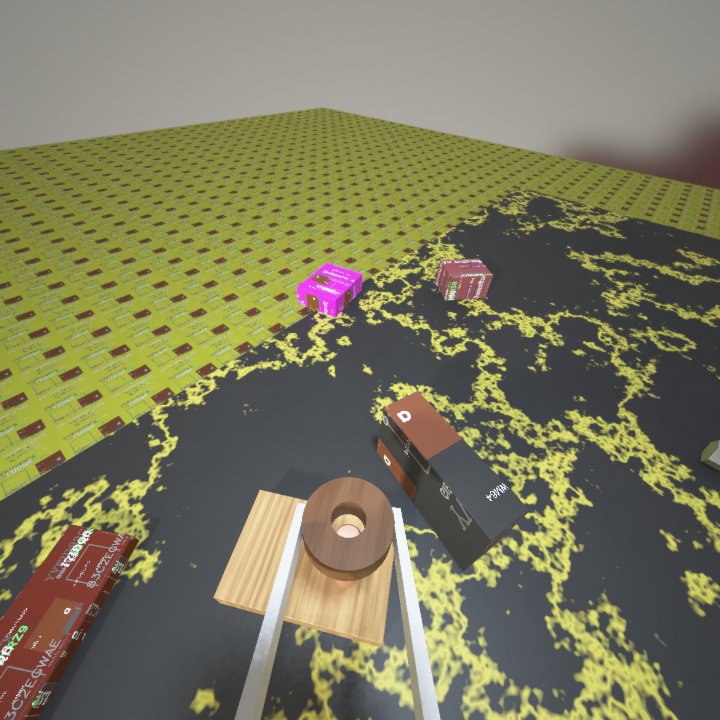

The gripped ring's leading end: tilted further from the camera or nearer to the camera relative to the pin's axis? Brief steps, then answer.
If it were straight, the gripped ring would be seen about 18° from end-on
It's seen about 24° from end-on
Its rear end leans 24 - 18 = 6° further from the camera, so its leading end points nearer to the camera
So: nearer
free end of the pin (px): [348, 537]
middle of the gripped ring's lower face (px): [347, 531]
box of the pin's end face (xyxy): [336, 525, 360, 551]
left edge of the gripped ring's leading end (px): [303, 528]
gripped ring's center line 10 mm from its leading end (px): [348, 519]
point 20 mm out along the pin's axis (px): [349, 519]
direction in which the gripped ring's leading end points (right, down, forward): [-0.06, 0.77, 0.63]
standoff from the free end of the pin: 7.9 mm
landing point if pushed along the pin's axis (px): [347, 537]
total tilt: 6°
